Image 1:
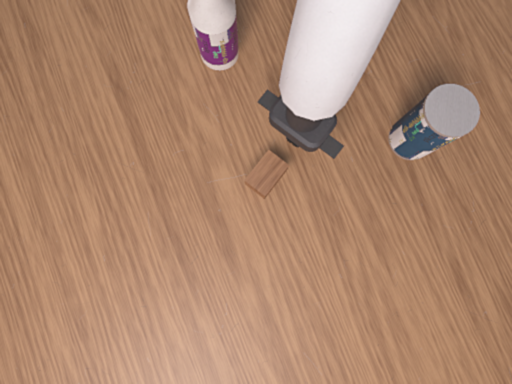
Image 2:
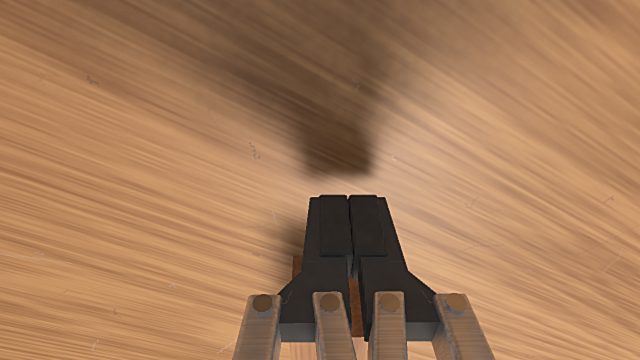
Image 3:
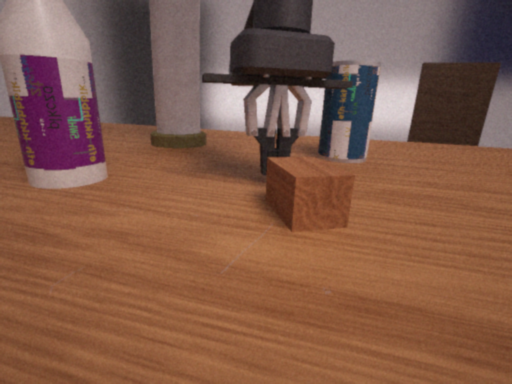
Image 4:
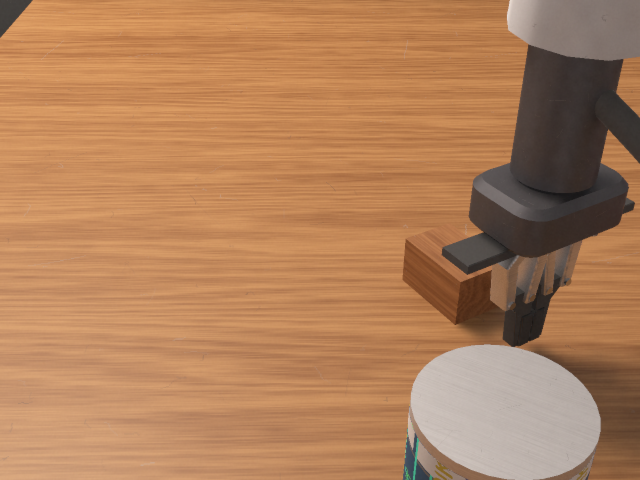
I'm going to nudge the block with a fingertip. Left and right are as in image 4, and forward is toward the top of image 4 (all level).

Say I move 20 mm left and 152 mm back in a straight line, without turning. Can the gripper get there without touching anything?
No
